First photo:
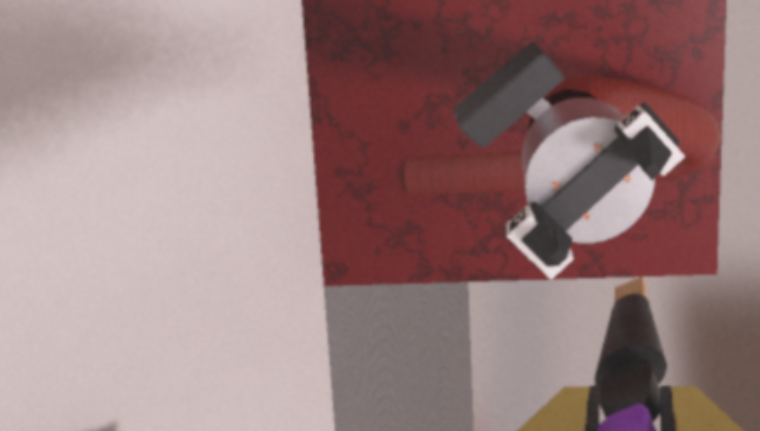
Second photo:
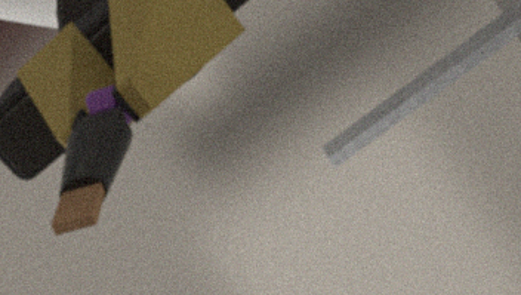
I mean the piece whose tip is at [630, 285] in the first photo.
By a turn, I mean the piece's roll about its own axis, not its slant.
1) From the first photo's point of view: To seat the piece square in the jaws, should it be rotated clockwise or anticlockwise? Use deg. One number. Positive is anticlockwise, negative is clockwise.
-22
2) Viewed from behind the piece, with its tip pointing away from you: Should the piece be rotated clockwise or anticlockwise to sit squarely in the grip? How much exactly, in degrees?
Clockwise, 22 deg
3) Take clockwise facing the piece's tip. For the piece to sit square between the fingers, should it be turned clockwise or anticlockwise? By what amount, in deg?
Anticlockwise, 22 deg
